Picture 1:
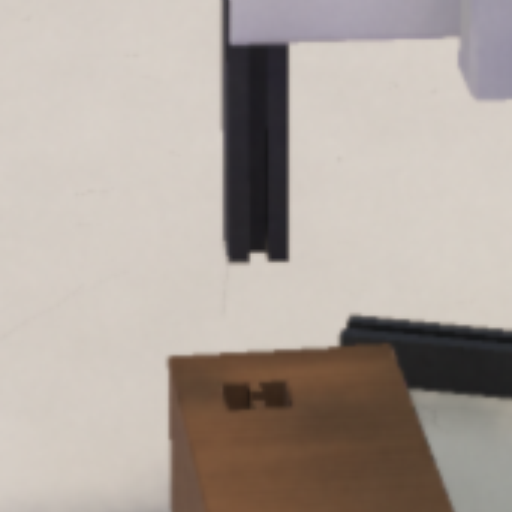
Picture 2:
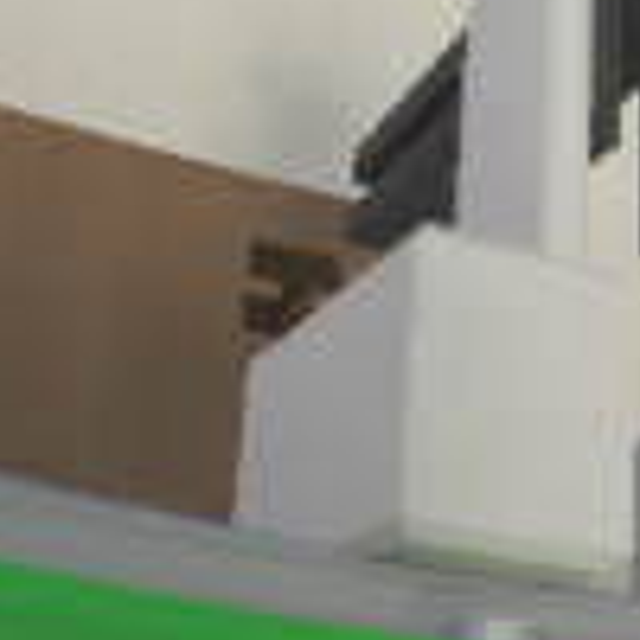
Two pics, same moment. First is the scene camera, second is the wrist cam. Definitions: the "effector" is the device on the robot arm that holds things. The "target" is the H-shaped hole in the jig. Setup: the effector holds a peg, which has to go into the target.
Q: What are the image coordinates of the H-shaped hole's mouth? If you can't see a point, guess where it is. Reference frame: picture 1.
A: (257, 394)
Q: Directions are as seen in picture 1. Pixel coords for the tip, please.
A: (255, 249)
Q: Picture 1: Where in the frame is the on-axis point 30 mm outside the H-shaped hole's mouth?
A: (255, 221)
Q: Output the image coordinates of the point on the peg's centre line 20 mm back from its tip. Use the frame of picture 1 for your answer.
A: (255, 132)
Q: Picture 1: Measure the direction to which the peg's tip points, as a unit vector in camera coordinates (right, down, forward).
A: [-0.03, 0.87, 0.49]
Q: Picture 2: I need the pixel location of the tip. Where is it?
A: (397, 207)
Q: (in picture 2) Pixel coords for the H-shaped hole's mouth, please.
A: (295, 293)
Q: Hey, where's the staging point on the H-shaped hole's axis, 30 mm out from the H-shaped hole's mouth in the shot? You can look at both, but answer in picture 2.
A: (419, 188)
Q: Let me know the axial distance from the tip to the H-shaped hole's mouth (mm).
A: 25.2
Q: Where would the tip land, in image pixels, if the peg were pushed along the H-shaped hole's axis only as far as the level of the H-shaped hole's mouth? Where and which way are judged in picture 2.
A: (296, 293)
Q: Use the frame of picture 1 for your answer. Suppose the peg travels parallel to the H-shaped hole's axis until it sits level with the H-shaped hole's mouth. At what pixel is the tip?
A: (257, 394)
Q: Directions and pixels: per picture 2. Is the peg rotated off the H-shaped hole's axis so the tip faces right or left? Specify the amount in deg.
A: 3 degrees right
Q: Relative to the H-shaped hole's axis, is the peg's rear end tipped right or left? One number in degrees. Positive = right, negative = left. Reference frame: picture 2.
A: -3
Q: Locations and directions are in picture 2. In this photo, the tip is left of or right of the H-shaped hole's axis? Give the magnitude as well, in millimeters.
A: 0.0 mm
